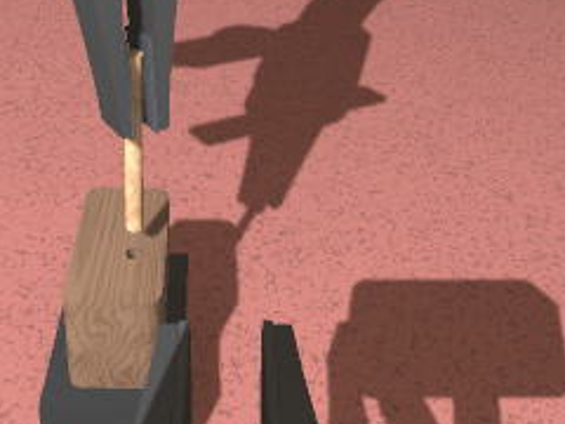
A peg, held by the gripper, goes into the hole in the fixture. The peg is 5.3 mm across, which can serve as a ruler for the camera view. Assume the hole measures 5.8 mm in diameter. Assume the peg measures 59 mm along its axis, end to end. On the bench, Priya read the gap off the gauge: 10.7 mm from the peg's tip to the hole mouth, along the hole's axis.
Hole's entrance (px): [134, 253]
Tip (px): [134, 226]
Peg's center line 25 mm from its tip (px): [133, 158]
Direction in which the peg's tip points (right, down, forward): [-0.06, 0.87, 0.49]
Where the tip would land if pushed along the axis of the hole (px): [134, 252]
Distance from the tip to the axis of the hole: 0.0 mm
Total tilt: 0°
